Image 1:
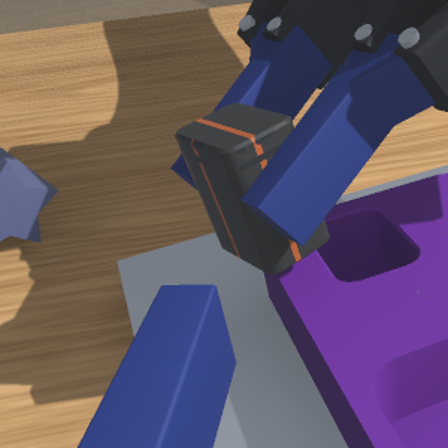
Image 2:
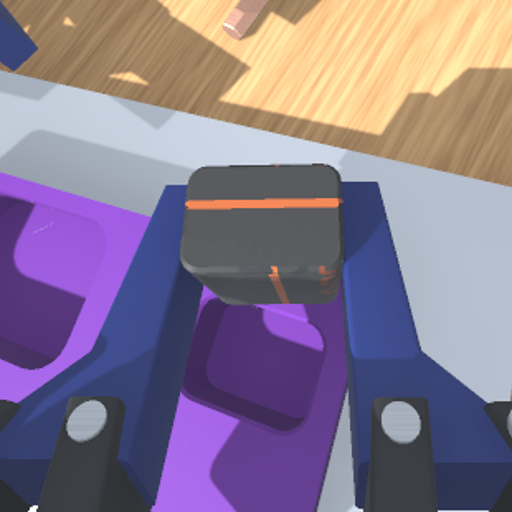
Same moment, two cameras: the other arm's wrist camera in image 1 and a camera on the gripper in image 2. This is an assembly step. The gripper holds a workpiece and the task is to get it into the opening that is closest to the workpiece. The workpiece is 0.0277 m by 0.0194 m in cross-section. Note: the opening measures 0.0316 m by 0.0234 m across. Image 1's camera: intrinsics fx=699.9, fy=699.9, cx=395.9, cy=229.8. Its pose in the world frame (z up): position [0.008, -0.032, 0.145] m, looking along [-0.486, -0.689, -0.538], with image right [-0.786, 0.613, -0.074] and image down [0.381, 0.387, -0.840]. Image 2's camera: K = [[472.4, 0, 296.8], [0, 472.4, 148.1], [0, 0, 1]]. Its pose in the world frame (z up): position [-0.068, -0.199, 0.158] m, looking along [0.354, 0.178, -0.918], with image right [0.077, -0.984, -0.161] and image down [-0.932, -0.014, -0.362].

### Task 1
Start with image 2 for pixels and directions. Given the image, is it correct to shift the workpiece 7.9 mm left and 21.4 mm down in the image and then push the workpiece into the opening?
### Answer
Not yet. Swing the workpiece's tail end 6° left and 5° down in the image, pivoting on its leading end. Turn it 18° clockwise, as seen from its tail end. Then make that move, and slide it straight in.
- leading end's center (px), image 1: [275, 243]
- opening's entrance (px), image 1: [360, 241]
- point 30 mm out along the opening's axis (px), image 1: [348, 141]
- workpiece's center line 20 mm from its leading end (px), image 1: [250, 176]
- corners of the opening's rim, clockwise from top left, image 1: [301, 227], [376, 204], [424, 257], [341, 284]
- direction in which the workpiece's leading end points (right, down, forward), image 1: [0.22, 0.83, 0.51]
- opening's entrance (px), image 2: [250, 359]
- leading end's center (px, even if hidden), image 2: [278, 261]
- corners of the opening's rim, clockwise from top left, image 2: [207, 290], [328, 330], [299, 439], [172, 389]
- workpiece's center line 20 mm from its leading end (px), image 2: [270, 237]
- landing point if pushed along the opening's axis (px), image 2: [284, 265]
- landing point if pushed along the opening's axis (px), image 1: [279, 264]
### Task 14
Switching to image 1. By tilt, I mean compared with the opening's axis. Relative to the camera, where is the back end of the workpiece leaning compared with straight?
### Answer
Away from the camera
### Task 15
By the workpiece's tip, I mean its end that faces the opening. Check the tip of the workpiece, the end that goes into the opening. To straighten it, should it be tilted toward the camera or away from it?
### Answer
Away from it
